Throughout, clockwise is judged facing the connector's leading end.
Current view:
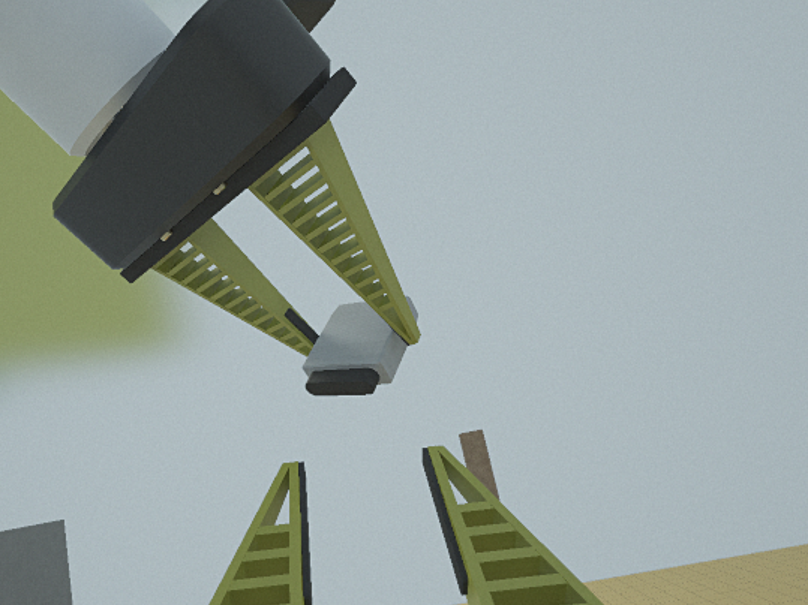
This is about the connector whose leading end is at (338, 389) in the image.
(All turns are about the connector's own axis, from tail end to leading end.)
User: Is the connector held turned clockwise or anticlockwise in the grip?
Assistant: Clockwise
